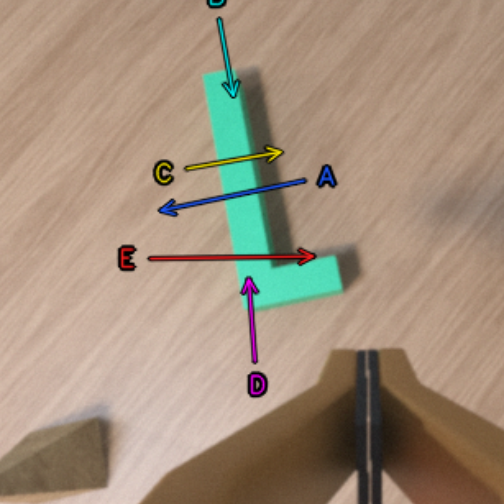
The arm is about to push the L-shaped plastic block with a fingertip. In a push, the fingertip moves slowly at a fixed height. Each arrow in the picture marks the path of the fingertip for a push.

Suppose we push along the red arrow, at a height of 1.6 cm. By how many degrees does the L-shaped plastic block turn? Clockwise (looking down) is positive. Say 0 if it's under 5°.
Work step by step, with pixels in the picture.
The push goes from (150, 258) to (312, 256).
In the picture, it goes mostly right.
The center of mass is at (256, 209).
The push's line passes below the center of mass.
Pushing right, below the center of mass, turns it counterclockwise.
Answer: -35
